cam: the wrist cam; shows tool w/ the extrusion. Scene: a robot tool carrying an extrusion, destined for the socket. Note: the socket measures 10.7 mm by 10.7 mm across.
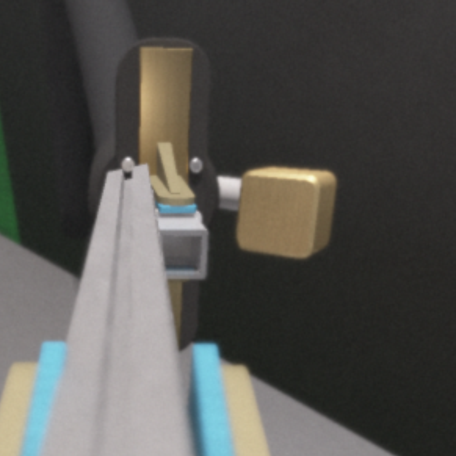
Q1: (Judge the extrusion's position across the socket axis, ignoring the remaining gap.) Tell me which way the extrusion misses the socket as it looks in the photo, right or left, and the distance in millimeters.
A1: Left, 14 millimeters

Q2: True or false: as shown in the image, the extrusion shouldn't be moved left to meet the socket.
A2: True

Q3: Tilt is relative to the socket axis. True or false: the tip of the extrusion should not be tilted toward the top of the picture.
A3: True

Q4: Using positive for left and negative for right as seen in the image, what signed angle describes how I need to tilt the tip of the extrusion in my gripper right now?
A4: 3°

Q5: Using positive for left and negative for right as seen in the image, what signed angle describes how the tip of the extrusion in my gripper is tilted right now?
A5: -3°

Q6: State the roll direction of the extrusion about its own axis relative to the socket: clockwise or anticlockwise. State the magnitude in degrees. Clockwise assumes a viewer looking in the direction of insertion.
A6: anticlockwise, 13 degrees

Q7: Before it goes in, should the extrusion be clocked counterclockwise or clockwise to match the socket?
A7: clockwise

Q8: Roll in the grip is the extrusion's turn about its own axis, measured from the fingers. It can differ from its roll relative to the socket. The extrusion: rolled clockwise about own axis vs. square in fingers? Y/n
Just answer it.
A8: no

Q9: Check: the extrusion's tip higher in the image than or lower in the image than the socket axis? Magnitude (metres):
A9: higher, 0.020 m

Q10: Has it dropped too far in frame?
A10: No

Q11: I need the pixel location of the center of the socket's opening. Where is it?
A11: (181, 254)

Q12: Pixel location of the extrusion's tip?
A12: (131, 187)

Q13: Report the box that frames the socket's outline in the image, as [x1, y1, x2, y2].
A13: [162, 235, 202, 273]

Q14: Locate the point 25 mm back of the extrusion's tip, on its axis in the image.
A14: (131, 208)

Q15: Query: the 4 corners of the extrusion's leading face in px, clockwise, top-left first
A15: (108, 172), (147, 163), (155, 203), (116, 211)

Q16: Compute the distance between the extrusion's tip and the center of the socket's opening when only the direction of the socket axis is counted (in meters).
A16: 0.009 m

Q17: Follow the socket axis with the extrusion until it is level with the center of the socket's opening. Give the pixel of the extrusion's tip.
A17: (130, 183)

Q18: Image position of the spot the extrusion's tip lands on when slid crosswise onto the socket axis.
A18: (186, 262)

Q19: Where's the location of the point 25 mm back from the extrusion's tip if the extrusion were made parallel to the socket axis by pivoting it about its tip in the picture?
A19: (137, 203)

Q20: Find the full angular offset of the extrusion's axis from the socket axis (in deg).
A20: 4 degrees
